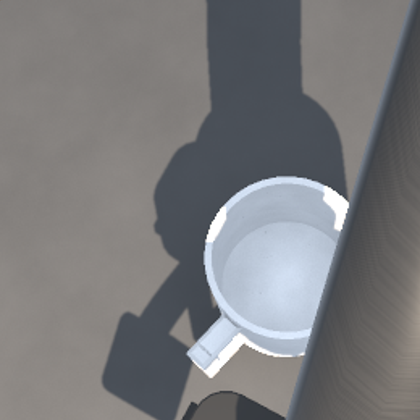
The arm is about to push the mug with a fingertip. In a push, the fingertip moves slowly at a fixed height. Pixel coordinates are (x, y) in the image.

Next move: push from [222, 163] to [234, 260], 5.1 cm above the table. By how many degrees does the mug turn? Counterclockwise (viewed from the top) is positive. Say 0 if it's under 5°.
31
